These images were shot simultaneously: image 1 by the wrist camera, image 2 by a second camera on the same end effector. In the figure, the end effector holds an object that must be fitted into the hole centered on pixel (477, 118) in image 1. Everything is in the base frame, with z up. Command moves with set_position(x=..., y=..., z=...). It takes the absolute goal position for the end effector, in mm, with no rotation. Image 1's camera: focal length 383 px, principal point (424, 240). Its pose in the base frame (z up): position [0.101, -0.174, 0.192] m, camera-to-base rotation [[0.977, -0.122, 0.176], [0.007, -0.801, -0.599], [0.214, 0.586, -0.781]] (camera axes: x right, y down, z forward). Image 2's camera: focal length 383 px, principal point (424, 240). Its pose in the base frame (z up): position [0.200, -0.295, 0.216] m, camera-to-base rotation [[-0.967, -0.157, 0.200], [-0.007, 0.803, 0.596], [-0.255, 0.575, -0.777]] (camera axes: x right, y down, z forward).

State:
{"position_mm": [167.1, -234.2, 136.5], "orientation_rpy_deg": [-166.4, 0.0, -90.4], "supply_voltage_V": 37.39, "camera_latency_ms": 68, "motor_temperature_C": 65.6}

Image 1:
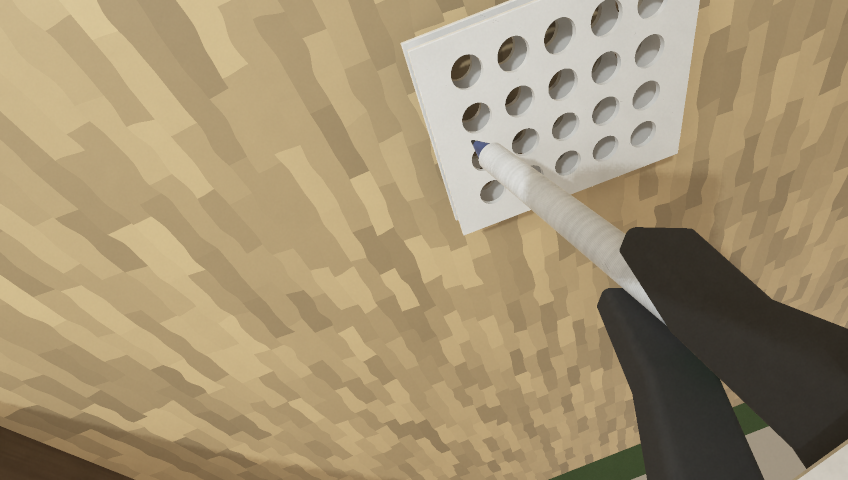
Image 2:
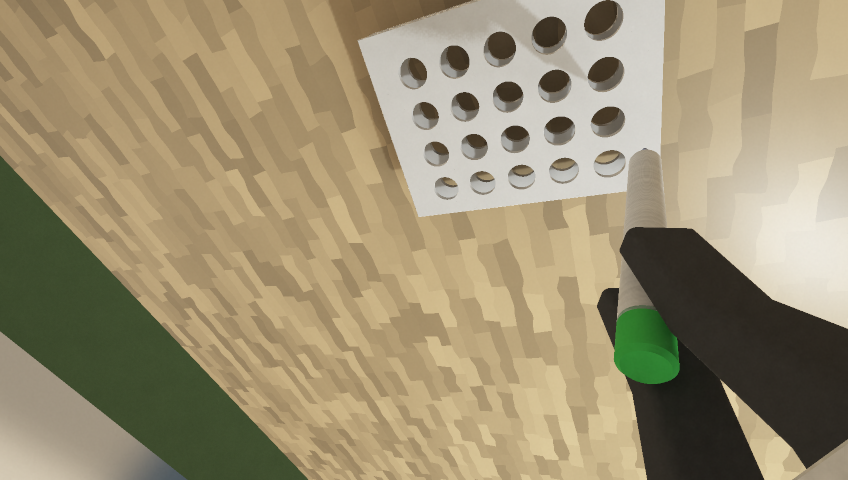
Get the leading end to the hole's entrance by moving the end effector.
set_position(x=178.2, y=-234.9, z=110.0)

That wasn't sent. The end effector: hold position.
set_position(x=167.1, y=-234.2, z=136.5)
